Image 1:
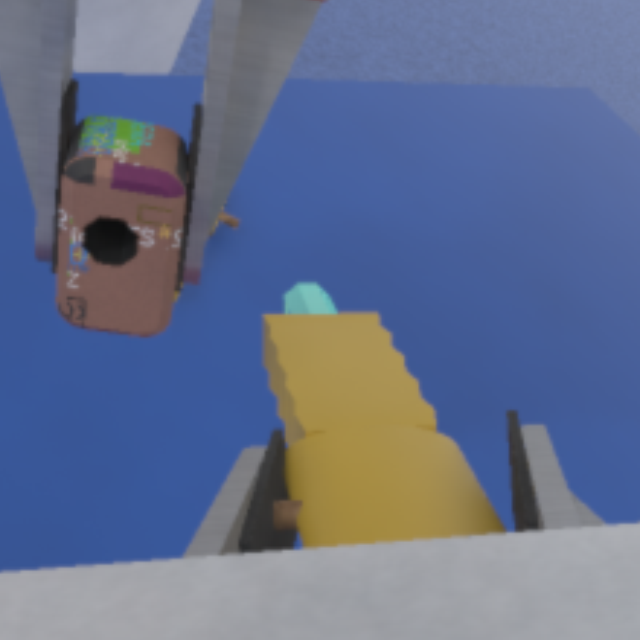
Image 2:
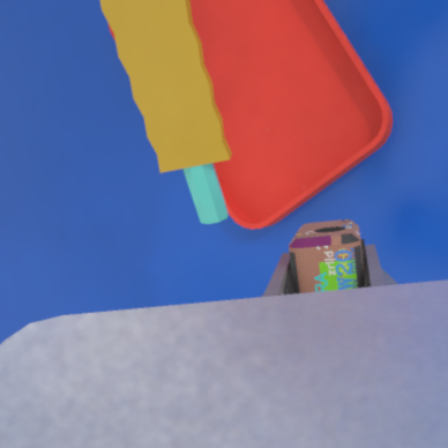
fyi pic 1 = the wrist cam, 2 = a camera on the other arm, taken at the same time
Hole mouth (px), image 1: [110, 241]
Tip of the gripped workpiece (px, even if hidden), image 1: [305, 304]
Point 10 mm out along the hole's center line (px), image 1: [105, 273]
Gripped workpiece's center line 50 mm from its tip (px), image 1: [361, 433]
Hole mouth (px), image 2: [330, 229]
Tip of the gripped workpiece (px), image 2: [215, 218]
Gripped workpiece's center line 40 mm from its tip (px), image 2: [166, 63]
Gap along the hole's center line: 6 mm
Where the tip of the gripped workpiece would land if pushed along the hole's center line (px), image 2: [218, 238]
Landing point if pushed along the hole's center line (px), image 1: [304, 286]
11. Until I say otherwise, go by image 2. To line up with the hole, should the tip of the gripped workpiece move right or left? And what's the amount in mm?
Right, 31 mm
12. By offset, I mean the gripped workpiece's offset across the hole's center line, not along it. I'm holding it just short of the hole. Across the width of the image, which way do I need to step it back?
To the right.
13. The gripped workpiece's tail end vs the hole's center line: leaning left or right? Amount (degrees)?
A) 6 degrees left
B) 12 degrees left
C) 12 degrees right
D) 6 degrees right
A
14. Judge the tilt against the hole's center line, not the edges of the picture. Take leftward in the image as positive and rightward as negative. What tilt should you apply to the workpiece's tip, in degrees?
6°
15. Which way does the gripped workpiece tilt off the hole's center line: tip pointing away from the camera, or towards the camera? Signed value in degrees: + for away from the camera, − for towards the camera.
12
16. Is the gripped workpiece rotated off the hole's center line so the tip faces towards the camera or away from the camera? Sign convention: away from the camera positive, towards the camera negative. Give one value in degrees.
12
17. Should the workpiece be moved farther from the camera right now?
No
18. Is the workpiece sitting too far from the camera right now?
Yes
